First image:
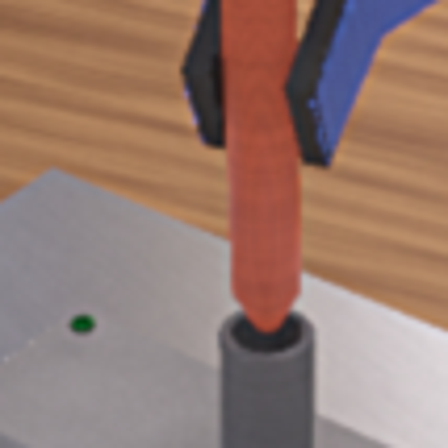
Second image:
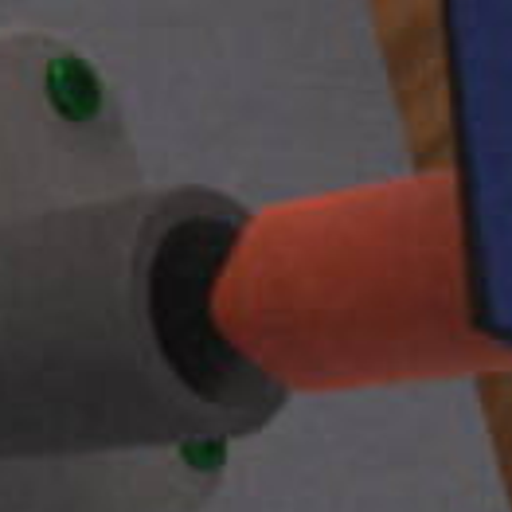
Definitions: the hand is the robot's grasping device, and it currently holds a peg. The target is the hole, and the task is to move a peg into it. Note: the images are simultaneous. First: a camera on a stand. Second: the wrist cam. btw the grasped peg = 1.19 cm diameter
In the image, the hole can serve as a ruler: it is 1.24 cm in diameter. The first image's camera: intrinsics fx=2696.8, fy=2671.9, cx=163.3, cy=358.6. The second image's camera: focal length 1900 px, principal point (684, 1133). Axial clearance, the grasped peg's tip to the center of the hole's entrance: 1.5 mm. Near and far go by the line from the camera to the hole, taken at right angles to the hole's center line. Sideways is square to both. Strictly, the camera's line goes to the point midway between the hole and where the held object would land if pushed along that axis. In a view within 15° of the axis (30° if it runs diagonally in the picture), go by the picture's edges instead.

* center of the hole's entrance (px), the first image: (267, 331)
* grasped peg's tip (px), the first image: (267, 324)
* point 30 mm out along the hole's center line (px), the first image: (267, 185)
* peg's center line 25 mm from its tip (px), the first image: (264, 199)
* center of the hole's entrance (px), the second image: (218, 313)
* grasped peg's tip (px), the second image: (232, 311)
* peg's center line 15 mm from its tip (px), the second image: (384, 286)
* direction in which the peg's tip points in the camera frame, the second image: [-0.80, -0.15, 0.59]
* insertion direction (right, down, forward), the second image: [-0.82, -0.14, 0.56]
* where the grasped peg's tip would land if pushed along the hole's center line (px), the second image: (217, 313)
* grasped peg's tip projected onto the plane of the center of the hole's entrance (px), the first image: (267, 331)
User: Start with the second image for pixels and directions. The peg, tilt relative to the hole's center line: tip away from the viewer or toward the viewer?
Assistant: away
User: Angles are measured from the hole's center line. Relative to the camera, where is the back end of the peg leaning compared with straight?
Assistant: Toward the camera
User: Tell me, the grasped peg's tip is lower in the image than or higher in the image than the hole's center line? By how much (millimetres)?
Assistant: 0.0 mm
